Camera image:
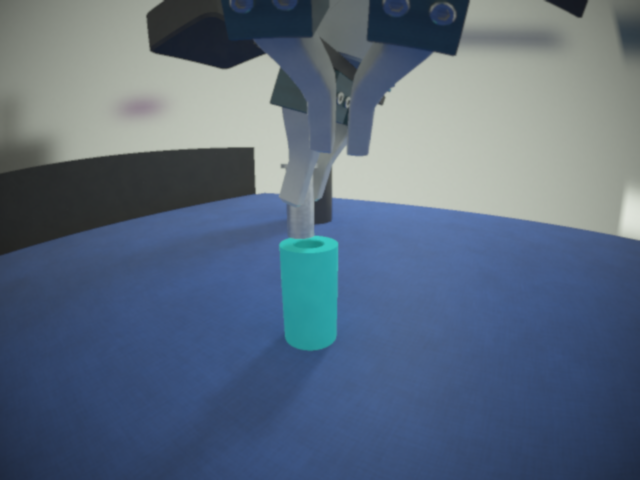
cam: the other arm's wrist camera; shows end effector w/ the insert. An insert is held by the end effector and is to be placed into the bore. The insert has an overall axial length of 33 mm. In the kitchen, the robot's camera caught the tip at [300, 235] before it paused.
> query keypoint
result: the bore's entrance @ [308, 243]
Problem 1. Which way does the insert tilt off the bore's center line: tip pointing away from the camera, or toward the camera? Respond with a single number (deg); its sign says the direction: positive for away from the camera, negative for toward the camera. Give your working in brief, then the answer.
If it were straight, the insert would be seen about 75° from end-on
It's seen about 75° from end-on
Its top leans 75 - 75 = 0°
Answer: 0
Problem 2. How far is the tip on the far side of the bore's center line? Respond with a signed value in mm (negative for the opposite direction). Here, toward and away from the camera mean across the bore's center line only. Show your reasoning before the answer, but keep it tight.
Tip at [300, 235], bore at [308, 243]
Gap along the axis ≈ 4.4 mm
Pushed straight in, it lands at [301, 244]
Its miss has a component of 0.6 px toward the camera
Scale that way ≈ 0.62 px/mm
Offset = 0.6 / 0.62 = 1.0 mm
Answer: -1.0
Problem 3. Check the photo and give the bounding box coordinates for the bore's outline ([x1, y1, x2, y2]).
[294, 239, 323, 248]
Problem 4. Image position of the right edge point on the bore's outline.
[323, 243]
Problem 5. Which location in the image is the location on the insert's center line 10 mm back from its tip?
[300, 214]
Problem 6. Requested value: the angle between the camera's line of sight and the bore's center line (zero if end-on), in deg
73°
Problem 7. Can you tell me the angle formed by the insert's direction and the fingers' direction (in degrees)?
19°
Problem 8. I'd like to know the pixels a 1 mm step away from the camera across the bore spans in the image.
0.6
